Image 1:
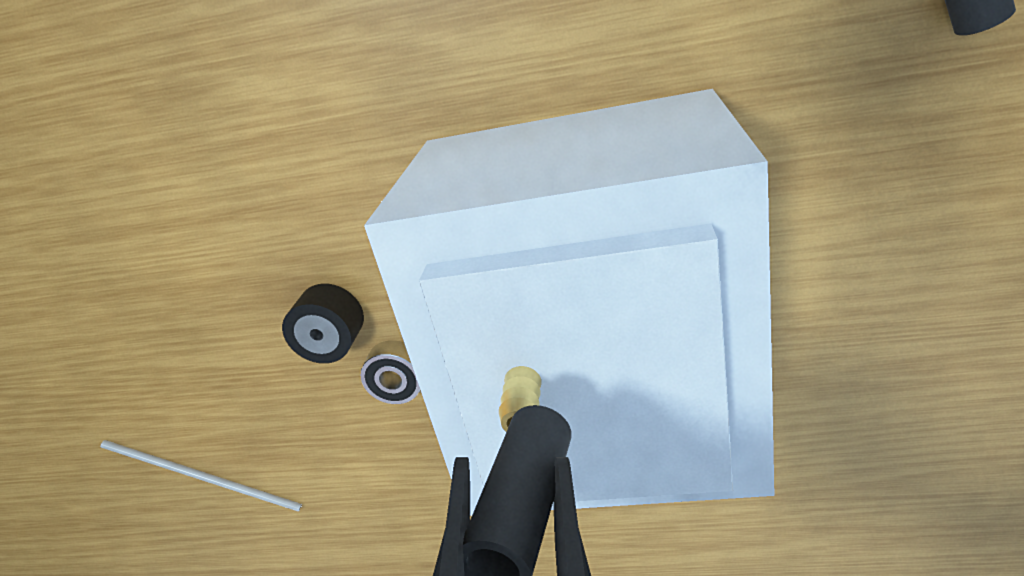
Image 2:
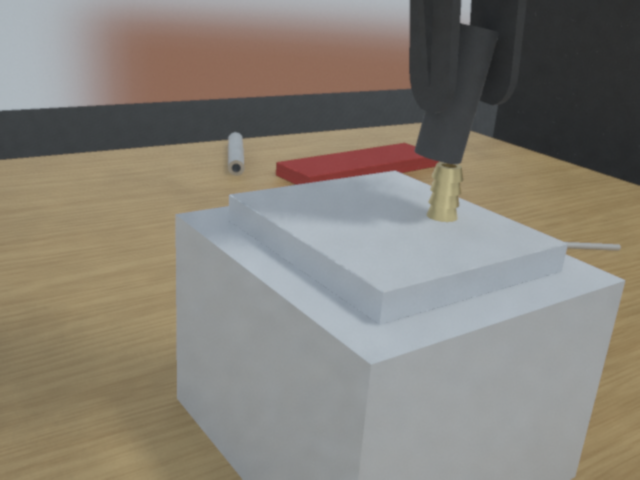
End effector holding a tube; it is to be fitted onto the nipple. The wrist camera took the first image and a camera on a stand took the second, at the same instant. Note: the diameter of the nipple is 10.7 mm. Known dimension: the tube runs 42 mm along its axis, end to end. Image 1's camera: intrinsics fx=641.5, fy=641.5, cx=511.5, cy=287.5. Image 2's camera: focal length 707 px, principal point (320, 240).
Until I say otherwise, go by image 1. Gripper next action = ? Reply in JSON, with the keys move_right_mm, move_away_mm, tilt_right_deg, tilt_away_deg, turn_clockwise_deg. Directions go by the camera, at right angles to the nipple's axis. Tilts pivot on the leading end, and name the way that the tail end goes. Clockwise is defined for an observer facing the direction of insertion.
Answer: {"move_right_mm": -6.4, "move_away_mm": 2.8, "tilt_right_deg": 10, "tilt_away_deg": -1, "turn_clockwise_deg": 0}
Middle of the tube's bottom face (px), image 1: (541, 429)
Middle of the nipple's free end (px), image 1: (516, 424)
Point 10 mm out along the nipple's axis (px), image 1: (512, 451)
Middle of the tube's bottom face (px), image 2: (437, 157)
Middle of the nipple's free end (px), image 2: (449, 165)
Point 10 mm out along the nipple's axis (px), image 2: (453, 136)
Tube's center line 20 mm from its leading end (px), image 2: (454, 96)
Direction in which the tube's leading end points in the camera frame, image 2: [-0.22, 0.93, 0.30]
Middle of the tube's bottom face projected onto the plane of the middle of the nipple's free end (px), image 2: (435, 168)
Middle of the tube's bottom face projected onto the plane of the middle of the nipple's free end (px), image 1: (542, 419)
